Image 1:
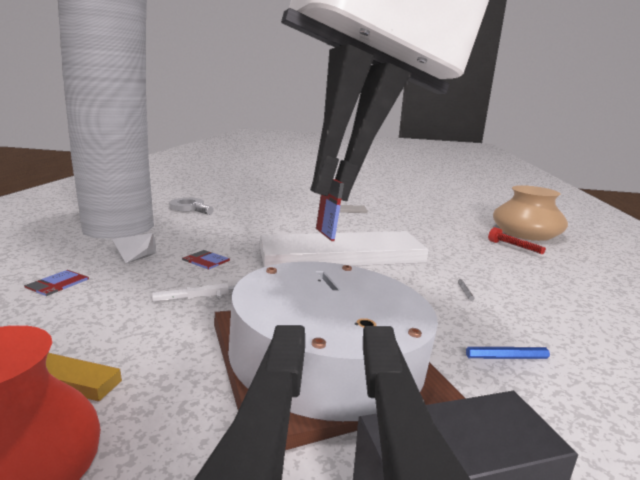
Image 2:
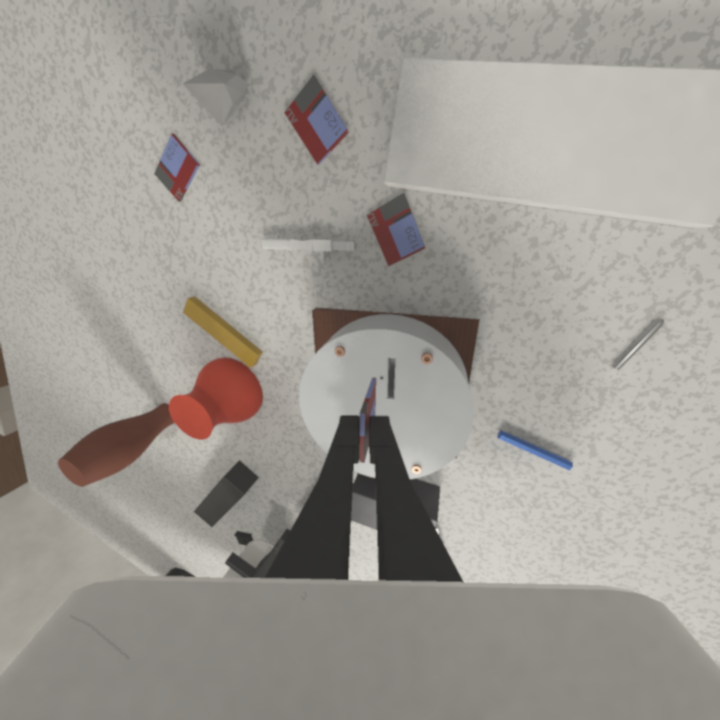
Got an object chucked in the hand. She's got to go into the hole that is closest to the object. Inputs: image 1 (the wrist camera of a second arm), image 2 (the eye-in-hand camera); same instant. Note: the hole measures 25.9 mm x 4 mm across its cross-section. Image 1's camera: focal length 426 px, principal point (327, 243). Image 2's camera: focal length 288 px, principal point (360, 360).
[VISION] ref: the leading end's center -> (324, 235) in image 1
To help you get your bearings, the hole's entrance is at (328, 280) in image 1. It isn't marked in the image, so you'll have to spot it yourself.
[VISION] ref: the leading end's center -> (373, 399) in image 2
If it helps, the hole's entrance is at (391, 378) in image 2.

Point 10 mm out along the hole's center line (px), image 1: (330, 264)
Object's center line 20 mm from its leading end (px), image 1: (329, 200)
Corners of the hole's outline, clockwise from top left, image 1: (317, 271), (323, 271), (339, 289), (333, 290)
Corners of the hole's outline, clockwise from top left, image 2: (388, 358), (395, 358), (393, 398), (387, 397)
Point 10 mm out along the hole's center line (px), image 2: (388, 387)
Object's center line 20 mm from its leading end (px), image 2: (367, 421)
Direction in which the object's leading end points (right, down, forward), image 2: [0.19, -0.37, 0.91]
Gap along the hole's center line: 27 mm
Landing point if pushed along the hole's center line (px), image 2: (382, 375)
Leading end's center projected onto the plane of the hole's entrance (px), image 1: (318, 279)
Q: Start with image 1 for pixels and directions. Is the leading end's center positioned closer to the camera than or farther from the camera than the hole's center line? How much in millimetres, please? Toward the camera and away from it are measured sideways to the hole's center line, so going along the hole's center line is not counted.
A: 0 mm
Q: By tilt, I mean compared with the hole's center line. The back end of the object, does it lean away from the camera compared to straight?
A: Yes
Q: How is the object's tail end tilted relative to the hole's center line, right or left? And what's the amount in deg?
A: 1.2° right
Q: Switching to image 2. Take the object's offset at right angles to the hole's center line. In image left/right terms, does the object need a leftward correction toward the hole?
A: No
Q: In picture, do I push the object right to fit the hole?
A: Yes
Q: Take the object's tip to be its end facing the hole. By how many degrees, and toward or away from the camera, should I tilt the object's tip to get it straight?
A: 2.3 degrees, toward the camera.
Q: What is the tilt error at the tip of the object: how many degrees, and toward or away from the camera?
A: 2.3° away from the camera
